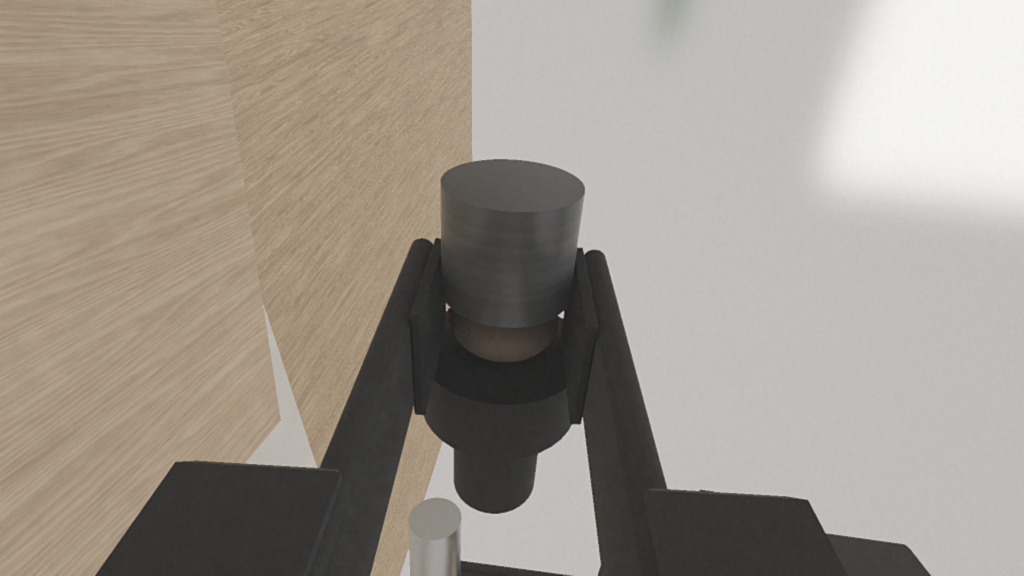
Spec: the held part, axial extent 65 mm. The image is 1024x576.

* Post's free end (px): [435, 517]
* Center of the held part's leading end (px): [494, 478]
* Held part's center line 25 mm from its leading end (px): [499, 389]
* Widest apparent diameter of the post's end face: 53 px
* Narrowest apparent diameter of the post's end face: 42 px
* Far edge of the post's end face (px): [436, 497]
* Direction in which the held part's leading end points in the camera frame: [-0.06, 0.85, 0.53]
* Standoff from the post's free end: 13 mm
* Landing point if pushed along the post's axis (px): [491, 524]
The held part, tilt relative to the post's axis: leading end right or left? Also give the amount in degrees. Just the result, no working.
0°
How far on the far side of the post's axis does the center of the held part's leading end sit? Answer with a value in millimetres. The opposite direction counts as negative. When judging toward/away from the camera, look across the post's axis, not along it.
-2
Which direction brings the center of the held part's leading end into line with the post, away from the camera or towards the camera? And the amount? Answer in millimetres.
2 mm away
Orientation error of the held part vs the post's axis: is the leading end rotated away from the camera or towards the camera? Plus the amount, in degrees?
9° away
